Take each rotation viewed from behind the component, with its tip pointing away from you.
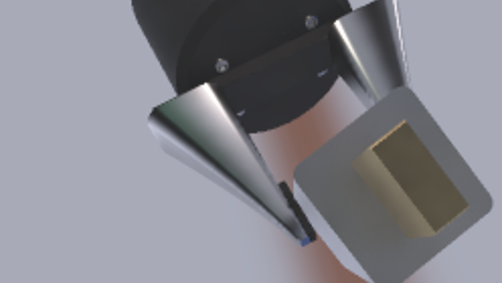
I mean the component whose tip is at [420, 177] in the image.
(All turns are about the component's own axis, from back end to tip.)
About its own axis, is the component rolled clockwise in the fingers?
yes

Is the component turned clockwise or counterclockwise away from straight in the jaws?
clockwise
